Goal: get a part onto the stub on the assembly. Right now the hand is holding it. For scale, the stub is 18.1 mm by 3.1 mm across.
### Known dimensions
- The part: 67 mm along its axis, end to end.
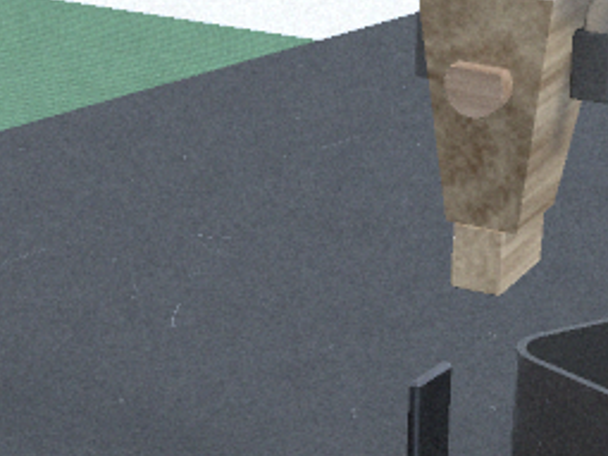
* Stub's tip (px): (430, 371)
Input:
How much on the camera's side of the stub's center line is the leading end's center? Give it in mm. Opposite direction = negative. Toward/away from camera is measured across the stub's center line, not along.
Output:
11
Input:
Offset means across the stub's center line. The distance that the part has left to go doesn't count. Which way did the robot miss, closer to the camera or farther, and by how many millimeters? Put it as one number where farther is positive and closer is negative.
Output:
-11 mm
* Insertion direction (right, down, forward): [-0.04, 0.95, 0.31]
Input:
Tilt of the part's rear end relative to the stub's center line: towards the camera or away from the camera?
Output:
Towards
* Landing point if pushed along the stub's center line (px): (489, 391)
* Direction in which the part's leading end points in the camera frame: [-0.07, 0.93, 0.36]
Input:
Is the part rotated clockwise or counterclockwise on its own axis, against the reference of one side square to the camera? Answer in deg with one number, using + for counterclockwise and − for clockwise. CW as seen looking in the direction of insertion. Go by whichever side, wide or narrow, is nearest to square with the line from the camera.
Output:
-19
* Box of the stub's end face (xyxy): [411, 361, 449, 382]
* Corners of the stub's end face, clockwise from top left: (411, 381), (443, 361), (449, 362), (418, 382)
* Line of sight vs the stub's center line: 70 deg
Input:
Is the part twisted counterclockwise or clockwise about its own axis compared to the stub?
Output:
Counterclockwise
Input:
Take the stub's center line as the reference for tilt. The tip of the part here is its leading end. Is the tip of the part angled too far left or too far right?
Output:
Too far left
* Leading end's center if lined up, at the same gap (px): (435, 255)
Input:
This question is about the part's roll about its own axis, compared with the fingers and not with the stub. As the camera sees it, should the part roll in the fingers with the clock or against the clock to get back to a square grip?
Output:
with the clock
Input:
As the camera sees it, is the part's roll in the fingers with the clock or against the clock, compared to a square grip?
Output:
against the clock
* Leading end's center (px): (495, 273)
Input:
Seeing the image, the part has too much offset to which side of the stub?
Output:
The right
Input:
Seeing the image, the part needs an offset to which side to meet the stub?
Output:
The left
